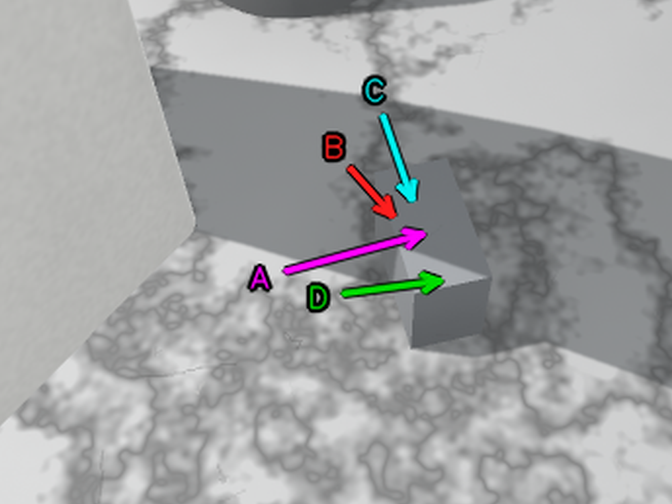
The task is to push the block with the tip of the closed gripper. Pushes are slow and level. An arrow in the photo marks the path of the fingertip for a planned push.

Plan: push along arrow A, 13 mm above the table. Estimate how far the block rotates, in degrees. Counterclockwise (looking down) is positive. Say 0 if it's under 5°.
-46
